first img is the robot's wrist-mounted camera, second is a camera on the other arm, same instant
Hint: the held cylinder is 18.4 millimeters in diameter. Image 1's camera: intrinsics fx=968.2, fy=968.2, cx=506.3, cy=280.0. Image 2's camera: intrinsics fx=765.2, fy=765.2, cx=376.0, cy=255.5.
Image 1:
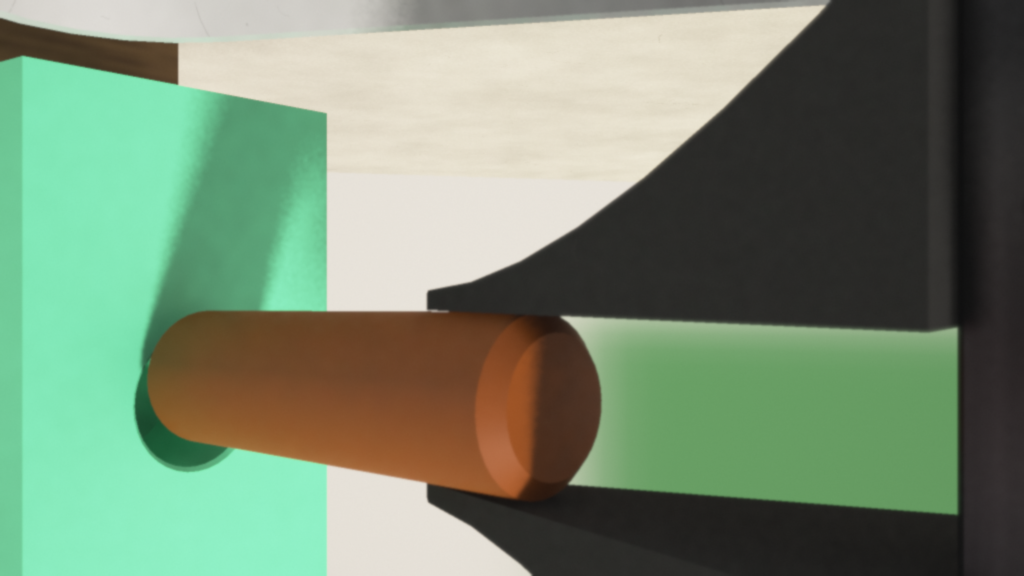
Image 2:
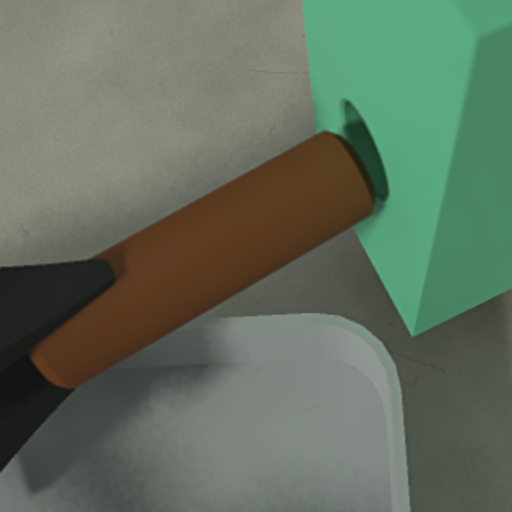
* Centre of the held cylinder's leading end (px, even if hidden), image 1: [202, 375]
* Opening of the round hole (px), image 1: [198, 399]
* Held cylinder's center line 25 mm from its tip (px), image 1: [308, 384]
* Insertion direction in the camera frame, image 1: [-0.80, 0.00, 0.59]
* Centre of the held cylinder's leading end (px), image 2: [355, 168]
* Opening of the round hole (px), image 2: [363, 150]
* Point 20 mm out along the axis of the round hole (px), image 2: [264, 193]
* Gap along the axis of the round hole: 2.1 mm
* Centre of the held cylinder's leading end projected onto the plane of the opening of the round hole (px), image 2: [365, 164]
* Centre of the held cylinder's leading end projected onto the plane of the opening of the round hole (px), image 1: [192, 374]
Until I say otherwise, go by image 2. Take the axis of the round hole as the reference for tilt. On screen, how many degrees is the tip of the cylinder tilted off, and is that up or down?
6°, up
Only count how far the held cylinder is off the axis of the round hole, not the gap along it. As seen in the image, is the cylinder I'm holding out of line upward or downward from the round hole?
downward
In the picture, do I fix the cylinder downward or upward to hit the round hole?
Fix it upward in the picture.
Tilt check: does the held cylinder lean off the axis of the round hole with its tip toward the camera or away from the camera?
Away
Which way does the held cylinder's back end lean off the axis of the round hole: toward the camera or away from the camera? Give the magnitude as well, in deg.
2° toward
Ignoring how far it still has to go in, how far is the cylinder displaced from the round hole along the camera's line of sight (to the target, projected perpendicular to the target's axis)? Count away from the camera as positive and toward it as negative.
+2.9 mm
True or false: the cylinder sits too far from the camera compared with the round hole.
True
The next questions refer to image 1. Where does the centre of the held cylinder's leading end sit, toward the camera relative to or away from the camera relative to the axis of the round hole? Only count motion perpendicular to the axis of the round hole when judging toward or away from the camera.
Toward
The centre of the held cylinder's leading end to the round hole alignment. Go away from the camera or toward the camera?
Away
